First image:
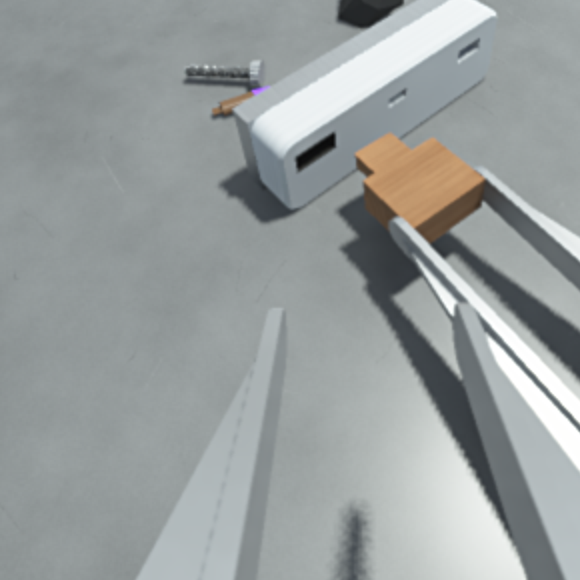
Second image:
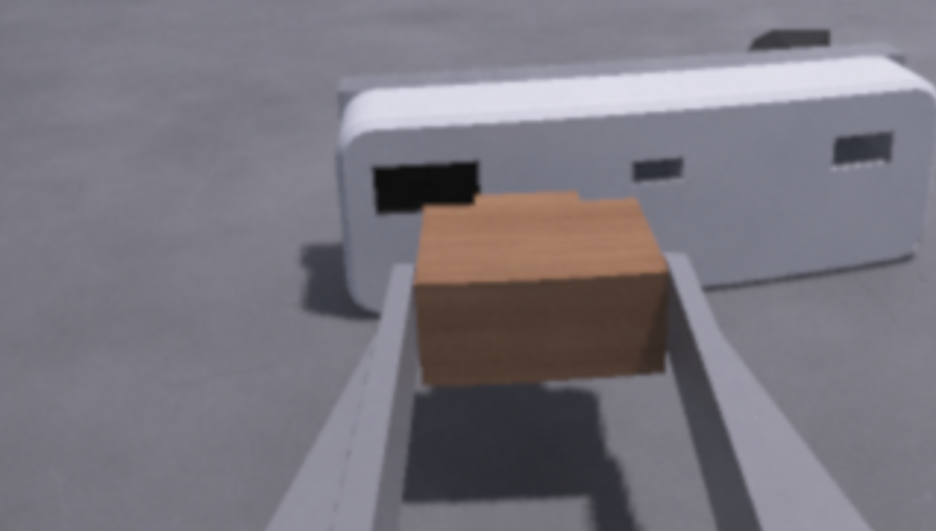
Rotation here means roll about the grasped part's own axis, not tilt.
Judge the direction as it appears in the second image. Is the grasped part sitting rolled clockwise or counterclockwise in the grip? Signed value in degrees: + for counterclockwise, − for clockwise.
0
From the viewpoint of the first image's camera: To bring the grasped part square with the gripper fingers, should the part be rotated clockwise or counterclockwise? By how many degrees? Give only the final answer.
0°
